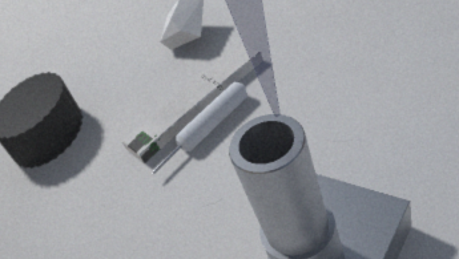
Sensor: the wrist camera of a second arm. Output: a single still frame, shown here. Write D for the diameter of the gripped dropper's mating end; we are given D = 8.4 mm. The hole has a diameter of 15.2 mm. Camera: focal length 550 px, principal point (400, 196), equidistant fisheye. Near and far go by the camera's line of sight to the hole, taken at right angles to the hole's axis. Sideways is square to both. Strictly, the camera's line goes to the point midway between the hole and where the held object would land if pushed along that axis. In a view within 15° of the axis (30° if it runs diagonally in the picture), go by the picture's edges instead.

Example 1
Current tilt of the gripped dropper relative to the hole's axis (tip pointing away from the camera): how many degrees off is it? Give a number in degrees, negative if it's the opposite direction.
0.0
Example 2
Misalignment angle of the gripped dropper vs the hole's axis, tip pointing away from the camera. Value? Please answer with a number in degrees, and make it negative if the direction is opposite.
0.0
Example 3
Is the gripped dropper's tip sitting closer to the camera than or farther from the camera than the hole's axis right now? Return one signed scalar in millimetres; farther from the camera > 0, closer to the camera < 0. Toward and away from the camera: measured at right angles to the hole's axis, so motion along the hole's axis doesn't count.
1.9
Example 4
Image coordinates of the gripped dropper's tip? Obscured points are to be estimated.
(277, 114)
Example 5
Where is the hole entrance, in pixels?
(266, 141)
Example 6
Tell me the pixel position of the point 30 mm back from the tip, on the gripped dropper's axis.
(250, 20)
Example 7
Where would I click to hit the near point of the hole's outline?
(272, 162)
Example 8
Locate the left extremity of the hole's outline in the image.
(239, 151)
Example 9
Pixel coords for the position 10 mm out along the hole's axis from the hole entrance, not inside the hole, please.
(257, 115)
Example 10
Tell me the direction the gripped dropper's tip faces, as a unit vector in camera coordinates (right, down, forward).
[0.04, 0.58, 0.81]
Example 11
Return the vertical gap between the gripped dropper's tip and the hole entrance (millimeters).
6.3 mm
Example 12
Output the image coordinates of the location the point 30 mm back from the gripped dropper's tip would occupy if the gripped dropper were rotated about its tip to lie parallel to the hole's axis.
(250, 20)
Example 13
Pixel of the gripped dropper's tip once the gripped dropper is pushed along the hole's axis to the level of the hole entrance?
(282, 130)
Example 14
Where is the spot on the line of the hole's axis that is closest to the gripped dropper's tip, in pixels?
(260, 125)
